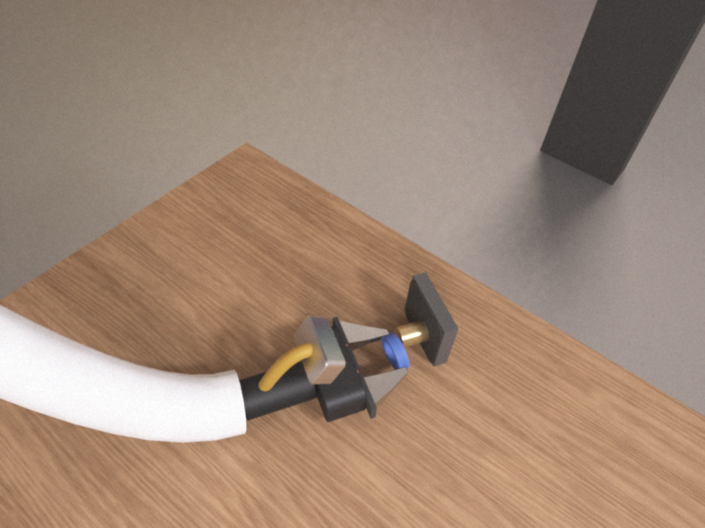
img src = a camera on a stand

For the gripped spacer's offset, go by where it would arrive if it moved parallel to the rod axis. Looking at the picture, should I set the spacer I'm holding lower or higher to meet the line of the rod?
higher
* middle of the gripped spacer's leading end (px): (400, 350)
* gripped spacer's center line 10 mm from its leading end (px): (392, 353)
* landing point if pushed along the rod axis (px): (403, 348)
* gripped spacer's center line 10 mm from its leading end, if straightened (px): (391, 352)
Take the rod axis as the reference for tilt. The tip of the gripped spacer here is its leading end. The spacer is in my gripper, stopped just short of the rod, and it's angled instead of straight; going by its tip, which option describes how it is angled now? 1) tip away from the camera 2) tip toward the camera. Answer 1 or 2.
2
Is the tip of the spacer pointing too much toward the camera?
Yes
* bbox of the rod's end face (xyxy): [394, 327, 403, 348]
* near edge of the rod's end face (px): (401, 336)
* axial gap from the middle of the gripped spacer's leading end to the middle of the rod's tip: 4.7 mm
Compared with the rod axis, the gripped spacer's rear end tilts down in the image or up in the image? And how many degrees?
8 degrees down
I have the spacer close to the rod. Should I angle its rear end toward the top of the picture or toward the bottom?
Top
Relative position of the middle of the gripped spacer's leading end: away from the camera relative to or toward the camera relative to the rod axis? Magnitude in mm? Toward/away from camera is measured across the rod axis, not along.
Unclear from this view: somewhere between 18.0 mm toward and 3.0 mm toward. A closer look or another angle would help.
